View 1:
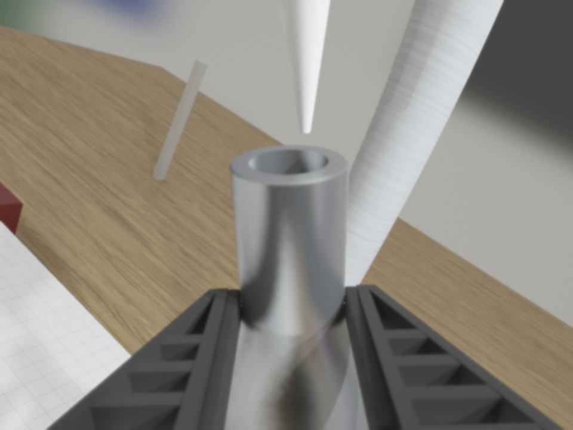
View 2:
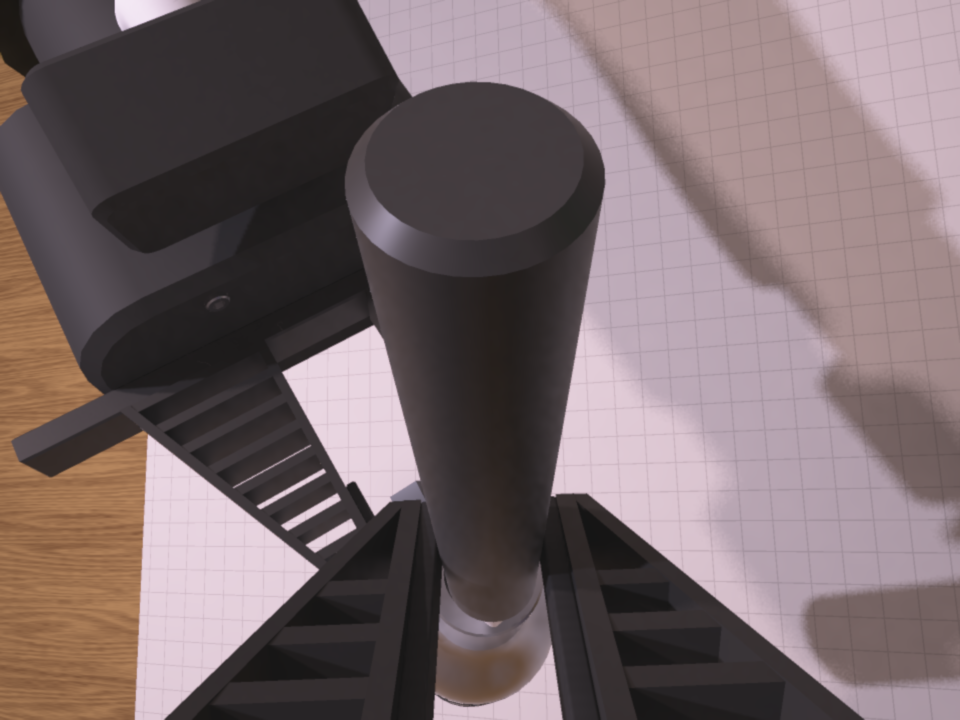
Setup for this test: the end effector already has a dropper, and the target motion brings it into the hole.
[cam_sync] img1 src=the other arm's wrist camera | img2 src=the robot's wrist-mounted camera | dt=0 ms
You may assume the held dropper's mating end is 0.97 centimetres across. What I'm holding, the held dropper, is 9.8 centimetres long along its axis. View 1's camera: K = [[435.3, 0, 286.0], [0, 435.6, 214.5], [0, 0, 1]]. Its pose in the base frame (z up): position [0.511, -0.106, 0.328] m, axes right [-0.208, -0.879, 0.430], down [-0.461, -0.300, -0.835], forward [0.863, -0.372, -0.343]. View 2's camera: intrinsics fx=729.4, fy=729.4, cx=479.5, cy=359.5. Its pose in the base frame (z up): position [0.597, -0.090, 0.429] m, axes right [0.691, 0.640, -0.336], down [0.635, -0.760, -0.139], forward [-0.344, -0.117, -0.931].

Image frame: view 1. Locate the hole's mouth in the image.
(288,161)
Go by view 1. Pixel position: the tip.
(304,131)
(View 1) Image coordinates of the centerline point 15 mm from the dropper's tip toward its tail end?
(304,43)
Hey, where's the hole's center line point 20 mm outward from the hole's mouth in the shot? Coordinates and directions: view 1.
(285,32)
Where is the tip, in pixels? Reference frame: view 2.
(493,620)
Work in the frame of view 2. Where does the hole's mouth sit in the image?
(484,572)
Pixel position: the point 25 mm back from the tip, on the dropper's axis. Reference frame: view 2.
(491,582)
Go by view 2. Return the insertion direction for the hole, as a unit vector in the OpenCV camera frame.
[-0.03, 0.44, 0.90]
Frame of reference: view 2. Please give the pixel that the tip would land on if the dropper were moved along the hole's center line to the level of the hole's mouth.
(492,622)
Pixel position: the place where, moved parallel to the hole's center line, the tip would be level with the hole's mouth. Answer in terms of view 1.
(304,147)
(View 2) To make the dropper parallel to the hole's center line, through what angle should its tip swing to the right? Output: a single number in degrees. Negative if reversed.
-3
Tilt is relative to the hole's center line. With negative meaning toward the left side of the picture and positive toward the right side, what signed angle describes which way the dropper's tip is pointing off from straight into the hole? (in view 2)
+3°
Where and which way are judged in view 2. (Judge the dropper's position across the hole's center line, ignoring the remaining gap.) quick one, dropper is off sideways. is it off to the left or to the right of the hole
to the right
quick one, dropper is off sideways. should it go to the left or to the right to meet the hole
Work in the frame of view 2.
to the left
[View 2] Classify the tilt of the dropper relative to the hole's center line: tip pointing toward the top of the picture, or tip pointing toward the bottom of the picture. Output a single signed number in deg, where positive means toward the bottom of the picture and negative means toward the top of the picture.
+5
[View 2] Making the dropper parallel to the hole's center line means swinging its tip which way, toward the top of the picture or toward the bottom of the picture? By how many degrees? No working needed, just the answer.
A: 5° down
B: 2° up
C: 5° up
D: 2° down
C
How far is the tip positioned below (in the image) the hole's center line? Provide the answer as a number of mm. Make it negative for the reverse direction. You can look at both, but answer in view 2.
+8
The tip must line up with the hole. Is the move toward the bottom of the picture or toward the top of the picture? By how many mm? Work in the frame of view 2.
8 mm up
